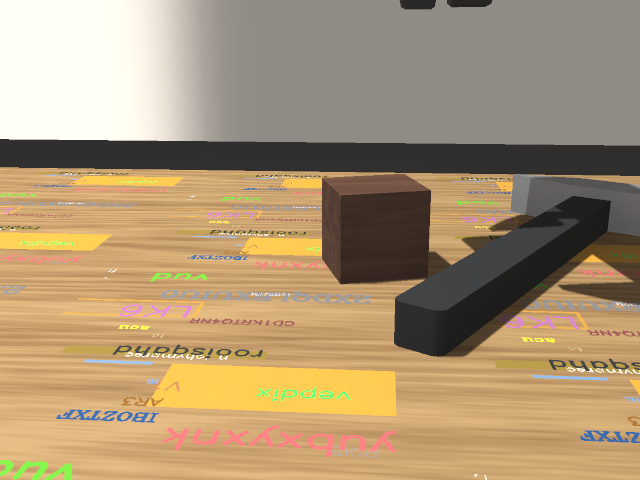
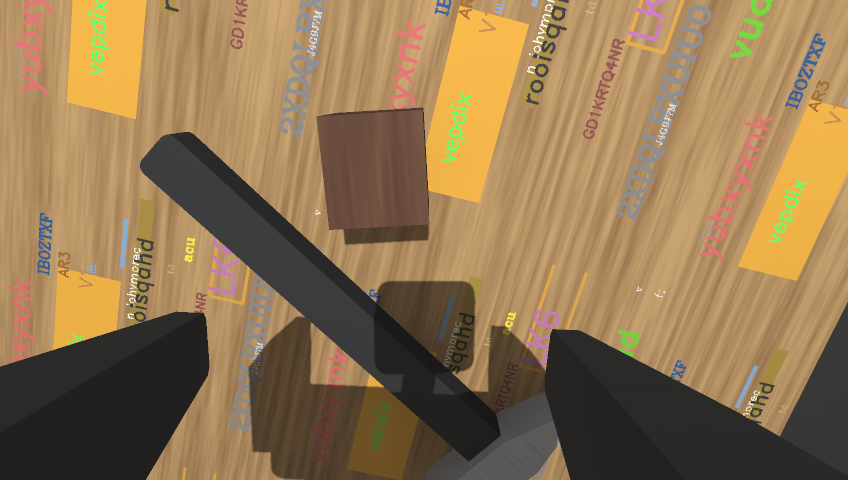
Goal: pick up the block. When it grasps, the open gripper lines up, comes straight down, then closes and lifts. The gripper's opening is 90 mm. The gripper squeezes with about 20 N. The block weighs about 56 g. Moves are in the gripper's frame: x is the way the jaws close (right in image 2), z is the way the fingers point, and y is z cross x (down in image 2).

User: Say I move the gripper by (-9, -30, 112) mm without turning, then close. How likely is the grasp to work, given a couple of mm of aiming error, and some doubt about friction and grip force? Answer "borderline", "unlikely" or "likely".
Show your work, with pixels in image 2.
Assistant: Open fingertips: (284, 168) and (480, 178)
Their height above the table: 23 mm
Way in: clear.
The fingers overlap it by 24 mm from their tips.
Width at the pads: 44 mm
Once gripped, the pads press on it head-on.
Weight: about 56 g
Center of mass: (379, 164), 4 mm horizontally from the middle of where it's gripped
The pads can hold that.
Answer: likely
